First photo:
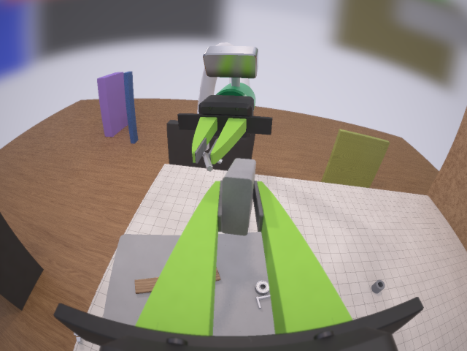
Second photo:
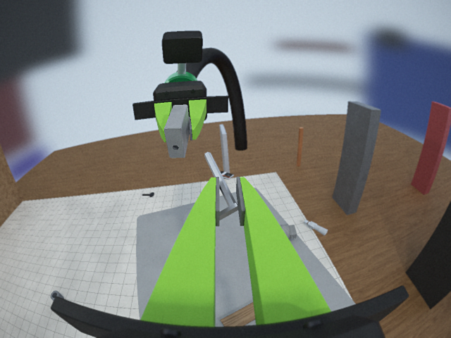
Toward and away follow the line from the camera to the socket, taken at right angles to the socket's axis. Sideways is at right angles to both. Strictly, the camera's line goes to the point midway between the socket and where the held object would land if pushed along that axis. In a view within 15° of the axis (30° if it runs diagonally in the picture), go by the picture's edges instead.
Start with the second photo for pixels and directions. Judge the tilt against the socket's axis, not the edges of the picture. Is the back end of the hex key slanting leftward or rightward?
It slants rightward.
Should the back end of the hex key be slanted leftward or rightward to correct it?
It should be slanted leftward.
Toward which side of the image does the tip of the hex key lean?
Left
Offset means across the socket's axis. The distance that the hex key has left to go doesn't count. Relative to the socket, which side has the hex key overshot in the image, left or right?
Right
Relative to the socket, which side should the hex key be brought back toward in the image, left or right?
Left
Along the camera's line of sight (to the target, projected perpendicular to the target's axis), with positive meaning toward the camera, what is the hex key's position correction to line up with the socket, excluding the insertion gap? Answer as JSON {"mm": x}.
{"mm": -12}
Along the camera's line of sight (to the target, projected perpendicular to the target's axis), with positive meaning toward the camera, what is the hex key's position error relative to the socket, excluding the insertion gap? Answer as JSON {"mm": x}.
{"mm": 12}
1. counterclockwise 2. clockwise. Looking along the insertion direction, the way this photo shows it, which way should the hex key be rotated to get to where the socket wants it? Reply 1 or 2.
2
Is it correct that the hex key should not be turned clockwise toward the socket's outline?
No
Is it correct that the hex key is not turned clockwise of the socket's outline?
Yes
